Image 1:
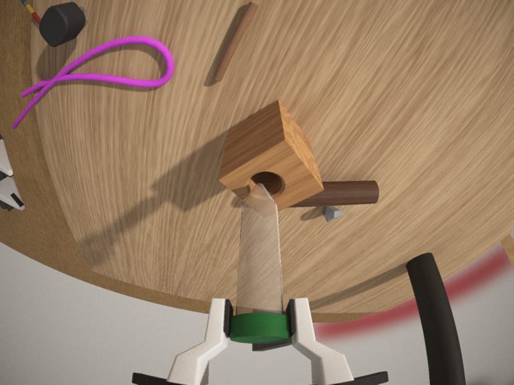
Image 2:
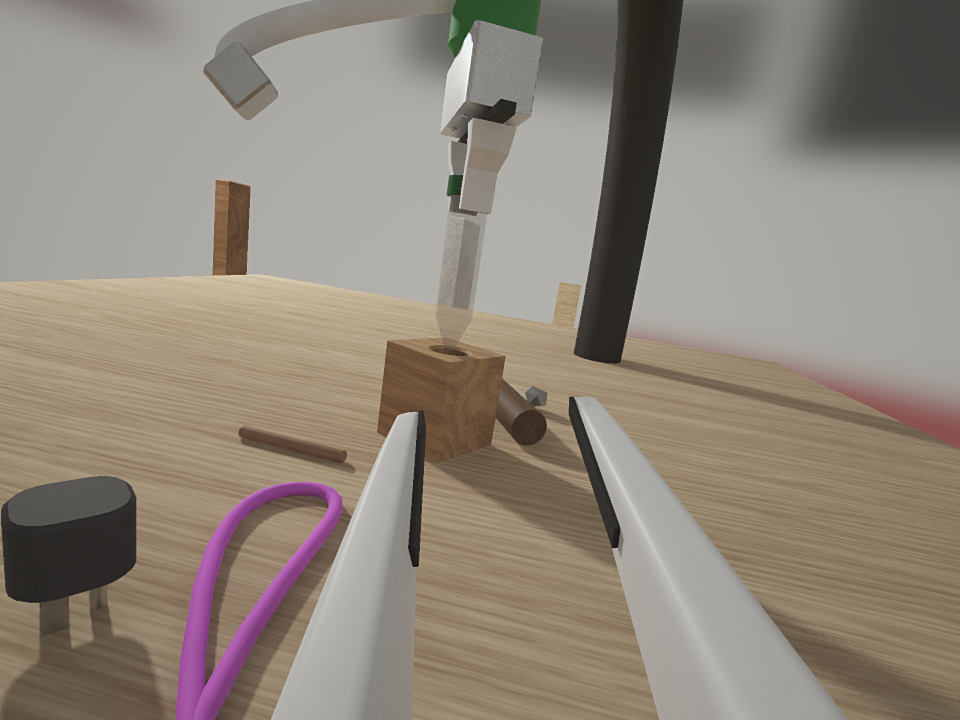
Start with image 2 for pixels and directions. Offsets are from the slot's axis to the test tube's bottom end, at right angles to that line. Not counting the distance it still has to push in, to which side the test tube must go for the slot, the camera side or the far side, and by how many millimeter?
To the far side, 5.1 mm.
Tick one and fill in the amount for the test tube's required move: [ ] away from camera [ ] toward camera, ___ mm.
Away from camera, 5.1 mm
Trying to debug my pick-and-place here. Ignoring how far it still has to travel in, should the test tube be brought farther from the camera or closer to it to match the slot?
Farther
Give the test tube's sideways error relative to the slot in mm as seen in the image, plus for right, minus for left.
-1.2 mm
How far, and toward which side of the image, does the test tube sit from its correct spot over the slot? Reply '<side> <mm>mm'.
left 1.2mm
